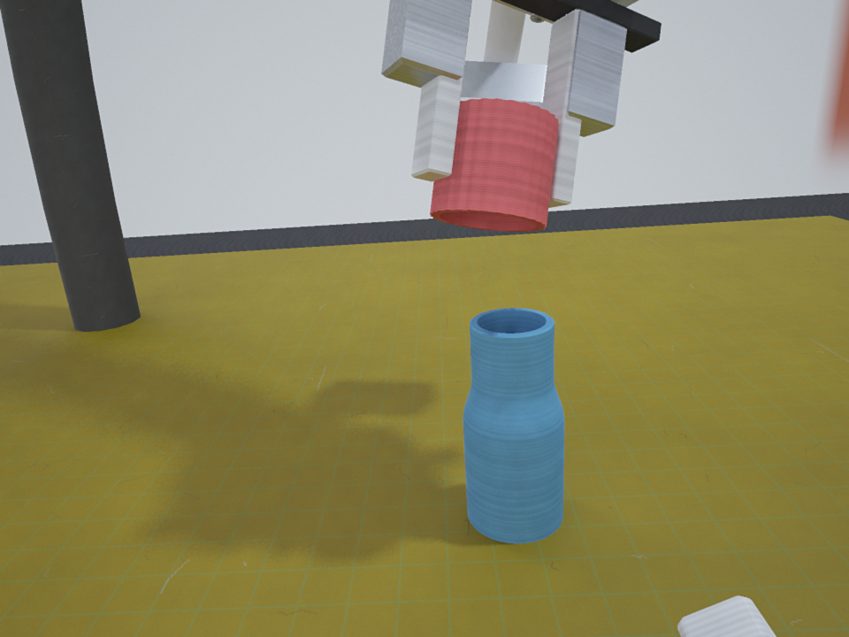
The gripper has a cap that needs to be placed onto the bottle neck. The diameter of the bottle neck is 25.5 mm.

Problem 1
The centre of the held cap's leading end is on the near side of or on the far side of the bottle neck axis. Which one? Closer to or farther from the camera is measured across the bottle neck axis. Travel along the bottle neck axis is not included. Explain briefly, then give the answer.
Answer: Leading end at [487, 221], bottle neck at [511, 321]
Gap along the axis ≈ 31.8 mm
Pushed straight on, it lands at [490, 328]
Its miss has a component of 7.5 px to the near side
Scale that way ≈ 1.16 px/mm
Offset = 7.5 / 1.16 = 6.5 mm
So: Near side
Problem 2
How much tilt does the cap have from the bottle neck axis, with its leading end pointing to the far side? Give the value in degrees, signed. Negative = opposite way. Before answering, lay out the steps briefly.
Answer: If it were straight, the cap would be seen about 79° from end-on
It's seen about 99° from end-on
Its top leans 99 - 79 = 20° to the far side, so its leading end points to the near side
So: -20
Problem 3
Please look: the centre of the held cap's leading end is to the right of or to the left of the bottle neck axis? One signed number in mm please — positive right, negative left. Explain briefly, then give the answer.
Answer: Leading end at [487, 221], bottle neck at [511, 321]
Gap along the axis ≈ 31.8 mm
Pushed straight on, it lands at [490, 328]
Its miss has a component of 20.9 px left
Scale that way ≈ 3.37 px/mm
Offset = 20.9 / 3.37 = 6.2 mm
So: -6.2
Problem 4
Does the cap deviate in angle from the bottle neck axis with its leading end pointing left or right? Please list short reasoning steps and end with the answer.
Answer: Leading end at [487, 221]
20 mm back along its center line: [496, 149]
If it were straight, that would be at [485, 146]
The difference has a component of 10.6 px right
At about 3.71 px/mm, that's 10.6 / 3.71 = 2.9 mm
Its top leans asin(2.9 / 20) = 8° that way, so its leading end points left
So: Left
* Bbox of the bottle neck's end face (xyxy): [471, 308, 552, 335]
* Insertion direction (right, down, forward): [0.06, 0.94, 0.33]
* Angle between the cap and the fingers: 0°
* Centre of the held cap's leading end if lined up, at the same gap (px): [509, 216]
